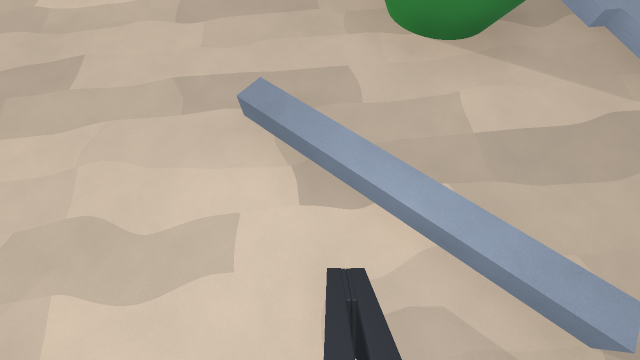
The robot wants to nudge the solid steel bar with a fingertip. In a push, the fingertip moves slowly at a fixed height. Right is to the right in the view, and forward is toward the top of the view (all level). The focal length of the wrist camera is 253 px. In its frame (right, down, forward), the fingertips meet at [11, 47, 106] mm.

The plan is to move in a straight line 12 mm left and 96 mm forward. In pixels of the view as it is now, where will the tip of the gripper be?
[318, 117]

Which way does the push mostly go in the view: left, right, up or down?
up

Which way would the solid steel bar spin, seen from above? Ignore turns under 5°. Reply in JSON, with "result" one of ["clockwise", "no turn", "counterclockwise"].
{"result": "clockwise"}
